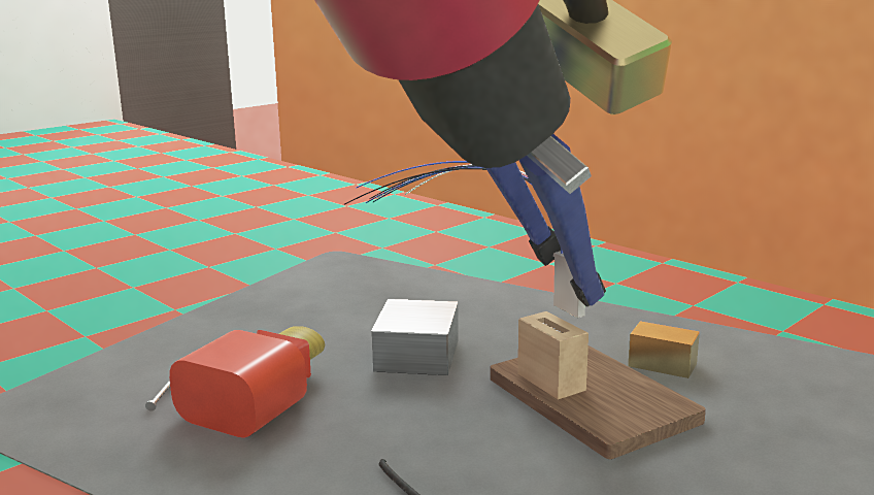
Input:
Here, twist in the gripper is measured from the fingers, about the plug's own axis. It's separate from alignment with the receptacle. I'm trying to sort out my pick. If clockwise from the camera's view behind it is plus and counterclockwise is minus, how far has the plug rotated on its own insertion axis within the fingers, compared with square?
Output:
6°
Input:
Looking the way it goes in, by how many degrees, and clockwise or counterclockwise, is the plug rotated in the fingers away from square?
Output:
It's rotated 6° clockwise away from square.
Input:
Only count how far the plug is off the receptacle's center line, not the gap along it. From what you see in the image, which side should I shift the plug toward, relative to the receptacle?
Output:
The left
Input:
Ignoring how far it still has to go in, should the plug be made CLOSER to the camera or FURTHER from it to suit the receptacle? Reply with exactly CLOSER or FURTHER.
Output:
CLOSER
